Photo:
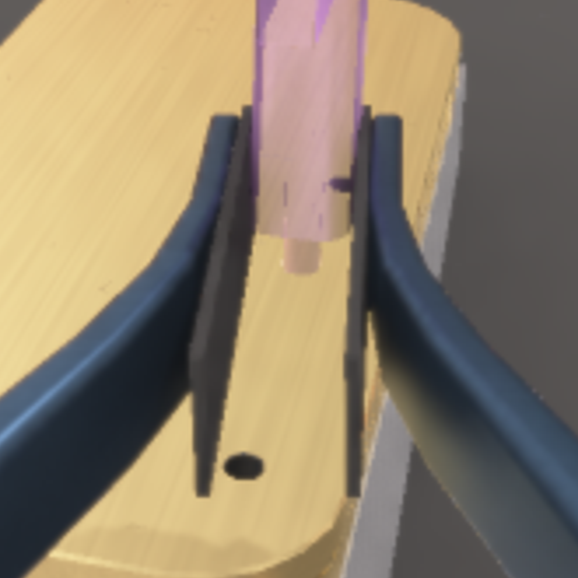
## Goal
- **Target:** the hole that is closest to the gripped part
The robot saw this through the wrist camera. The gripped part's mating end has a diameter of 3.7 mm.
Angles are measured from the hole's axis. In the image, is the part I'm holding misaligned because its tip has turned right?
Yes

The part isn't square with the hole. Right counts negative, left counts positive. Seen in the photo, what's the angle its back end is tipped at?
2.7°

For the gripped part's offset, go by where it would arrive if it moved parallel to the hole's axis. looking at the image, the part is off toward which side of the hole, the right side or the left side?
the right side

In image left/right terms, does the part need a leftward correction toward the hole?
Yes

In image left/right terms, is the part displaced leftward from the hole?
No

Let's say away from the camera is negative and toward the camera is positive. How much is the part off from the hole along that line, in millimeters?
+3.7 mm

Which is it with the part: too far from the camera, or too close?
Too close to the camera, 3.7 mm.
